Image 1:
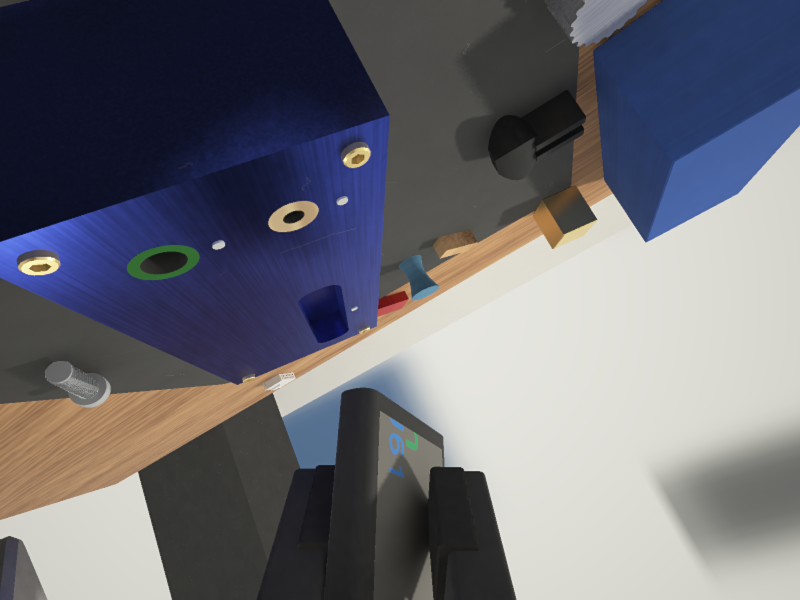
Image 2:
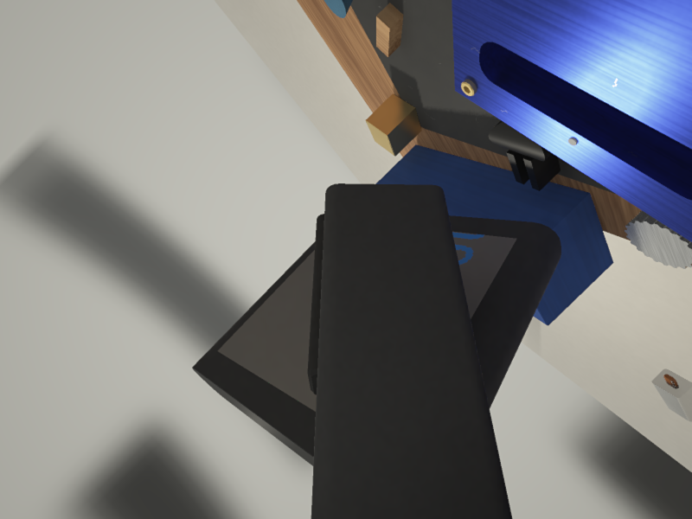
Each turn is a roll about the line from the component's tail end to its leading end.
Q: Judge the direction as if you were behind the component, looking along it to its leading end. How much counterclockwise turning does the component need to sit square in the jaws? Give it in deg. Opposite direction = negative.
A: -28
